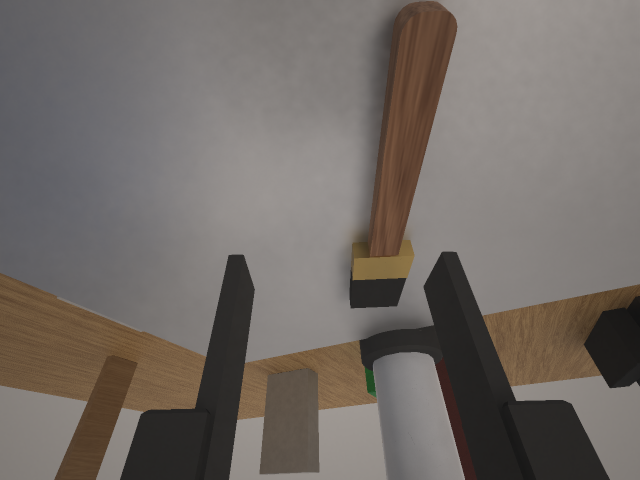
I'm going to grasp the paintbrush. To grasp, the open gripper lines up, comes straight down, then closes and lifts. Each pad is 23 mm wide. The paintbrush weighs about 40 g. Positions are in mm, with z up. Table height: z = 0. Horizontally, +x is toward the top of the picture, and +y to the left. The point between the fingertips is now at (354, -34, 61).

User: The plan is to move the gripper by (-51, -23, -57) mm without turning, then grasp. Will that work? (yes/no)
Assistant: yes
